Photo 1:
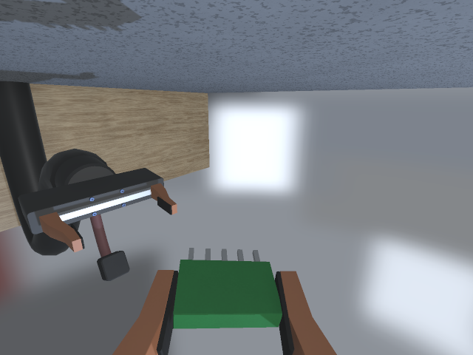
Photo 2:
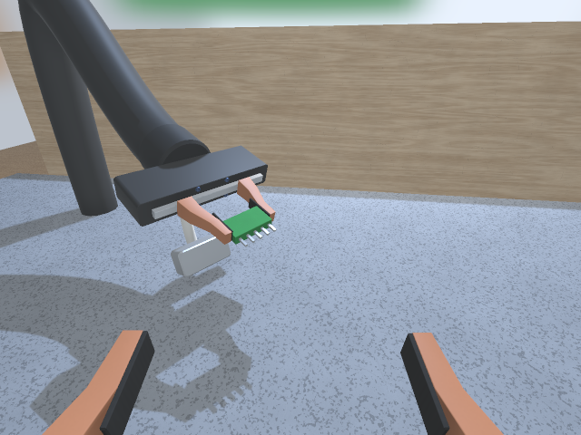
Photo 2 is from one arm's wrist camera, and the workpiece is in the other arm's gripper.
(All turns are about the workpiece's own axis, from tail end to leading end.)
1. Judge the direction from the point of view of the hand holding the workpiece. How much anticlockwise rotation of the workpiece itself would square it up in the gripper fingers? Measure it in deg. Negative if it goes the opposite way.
6

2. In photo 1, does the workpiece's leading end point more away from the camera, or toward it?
away
